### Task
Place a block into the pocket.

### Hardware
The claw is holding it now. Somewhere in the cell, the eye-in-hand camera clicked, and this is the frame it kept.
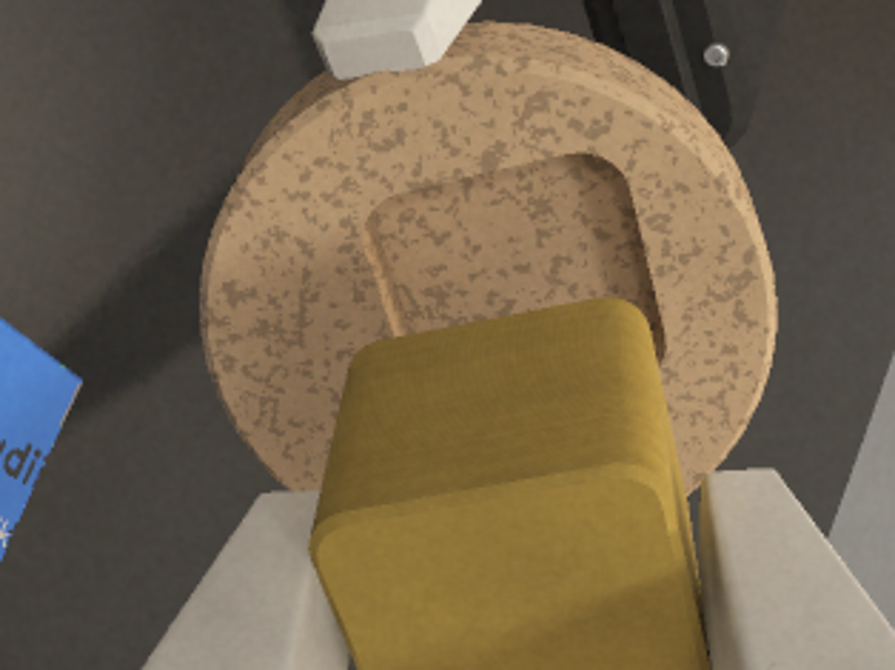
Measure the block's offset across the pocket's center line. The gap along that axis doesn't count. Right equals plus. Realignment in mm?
-1.0 mm

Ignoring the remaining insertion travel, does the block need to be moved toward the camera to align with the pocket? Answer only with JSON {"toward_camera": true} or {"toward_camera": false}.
{"toward_camera": false}

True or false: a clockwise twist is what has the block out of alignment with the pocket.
True

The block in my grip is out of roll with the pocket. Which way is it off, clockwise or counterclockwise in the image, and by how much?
Clockwise, by 2°.

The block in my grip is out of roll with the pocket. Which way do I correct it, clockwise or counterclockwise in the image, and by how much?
Counterclockwise, by 2°.

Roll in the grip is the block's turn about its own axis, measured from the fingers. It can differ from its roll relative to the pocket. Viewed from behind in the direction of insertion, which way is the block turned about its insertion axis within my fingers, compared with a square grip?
Anticlockwise
